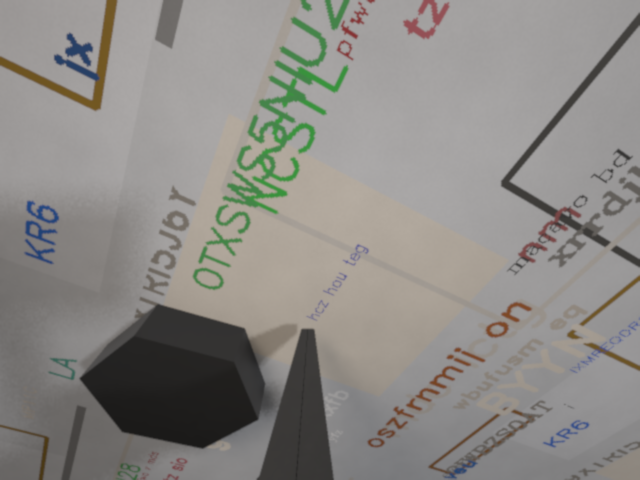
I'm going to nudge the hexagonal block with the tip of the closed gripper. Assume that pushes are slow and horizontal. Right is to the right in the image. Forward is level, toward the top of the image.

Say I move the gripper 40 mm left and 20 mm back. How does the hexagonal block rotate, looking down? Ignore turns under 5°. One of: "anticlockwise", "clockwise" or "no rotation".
no rotation

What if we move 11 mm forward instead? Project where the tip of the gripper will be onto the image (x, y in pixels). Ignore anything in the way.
(307, 313)

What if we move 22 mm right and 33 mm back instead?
(352, 381)

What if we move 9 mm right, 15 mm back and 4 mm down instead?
(327, 349)

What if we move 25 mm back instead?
(309, 370)

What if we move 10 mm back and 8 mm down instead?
(309, 335)
